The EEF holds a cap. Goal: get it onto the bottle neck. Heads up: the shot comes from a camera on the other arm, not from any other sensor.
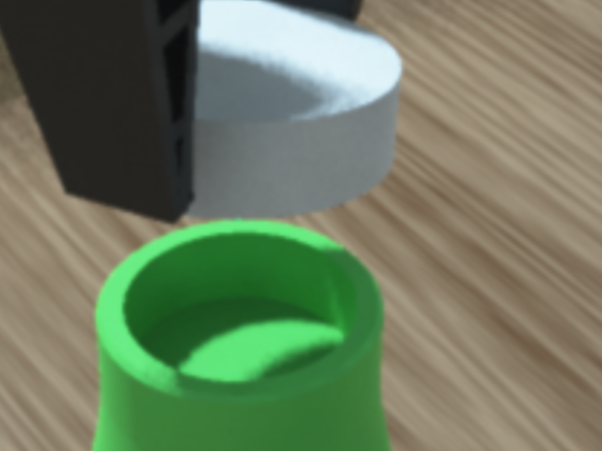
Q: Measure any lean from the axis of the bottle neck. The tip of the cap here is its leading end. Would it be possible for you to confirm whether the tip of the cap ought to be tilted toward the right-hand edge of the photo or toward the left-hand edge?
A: It ought to be tilted toward the right-hand edge.

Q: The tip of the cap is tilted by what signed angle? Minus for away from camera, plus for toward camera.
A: +10.2°

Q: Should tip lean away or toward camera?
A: away

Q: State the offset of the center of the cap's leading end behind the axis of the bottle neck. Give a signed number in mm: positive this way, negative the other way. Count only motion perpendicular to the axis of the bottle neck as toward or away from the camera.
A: 1.5

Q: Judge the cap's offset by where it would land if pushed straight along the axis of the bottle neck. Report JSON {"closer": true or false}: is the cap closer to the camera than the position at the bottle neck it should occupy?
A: {"closer": false}
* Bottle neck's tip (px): (241, 302)
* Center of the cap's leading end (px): (227, 147)
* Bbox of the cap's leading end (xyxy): [58, 84, 392, 220]
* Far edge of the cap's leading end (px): (225, 84)
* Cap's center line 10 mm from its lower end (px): (230, 81)
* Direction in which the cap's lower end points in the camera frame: [-0.10, 0.92, 0.37]
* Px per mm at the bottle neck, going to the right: 6.8
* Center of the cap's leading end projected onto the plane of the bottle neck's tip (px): (229, 296)
